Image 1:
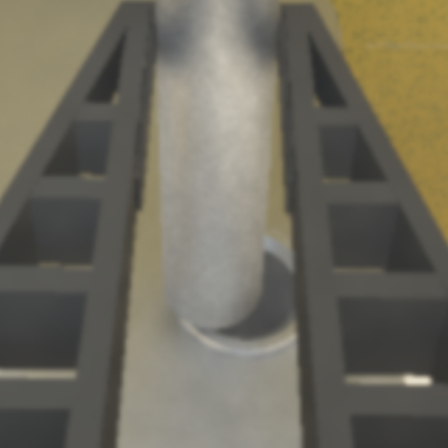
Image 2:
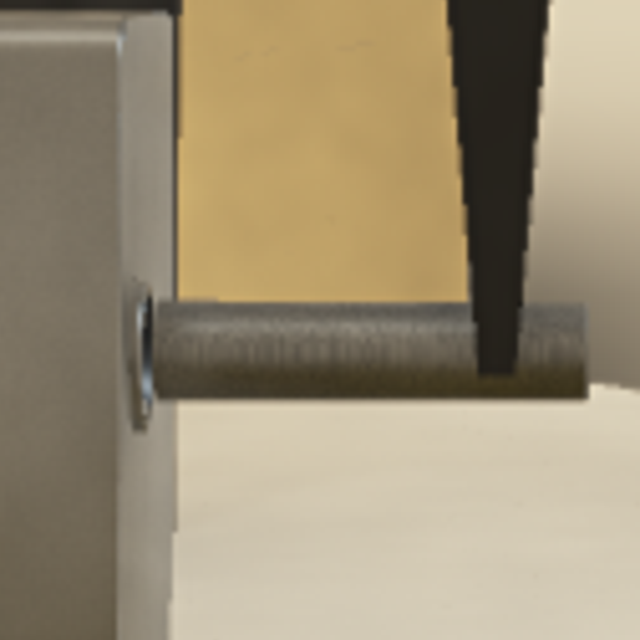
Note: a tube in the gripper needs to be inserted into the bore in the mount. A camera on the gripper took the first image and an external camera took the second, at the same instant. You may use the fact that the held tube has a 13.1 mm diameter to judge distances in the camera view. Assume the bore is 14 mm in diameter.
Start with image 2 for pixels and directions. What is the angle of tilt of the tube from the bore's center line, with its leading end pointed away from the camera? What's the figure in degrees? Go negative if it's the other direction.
0

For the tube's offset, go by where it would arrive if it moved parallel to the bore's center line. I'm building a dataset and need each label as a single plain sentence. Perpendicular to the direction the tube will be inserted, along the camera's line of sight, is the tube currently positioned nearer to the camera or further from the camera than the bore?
It is positioned further from the camera.

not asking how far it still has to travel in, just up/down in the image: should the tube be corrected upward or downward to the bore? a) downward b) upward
a

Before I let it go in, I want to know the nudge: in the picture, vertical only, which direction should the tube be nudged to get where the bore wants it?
Down
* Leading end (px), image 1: (212, 283)
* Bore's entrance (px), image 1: (245, 283)
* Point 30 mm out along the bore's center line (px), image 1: (253, 129)
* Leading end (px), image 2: (156, 350)
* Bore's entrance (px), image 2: (148, 356)
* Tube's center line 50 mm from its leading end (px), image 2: (538, 351)
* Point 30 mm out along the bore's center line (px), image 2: (379, 357)
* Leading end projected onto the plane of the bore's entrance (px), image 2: (151, 350)
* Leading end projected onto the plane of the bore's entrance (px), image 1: (212, 286)
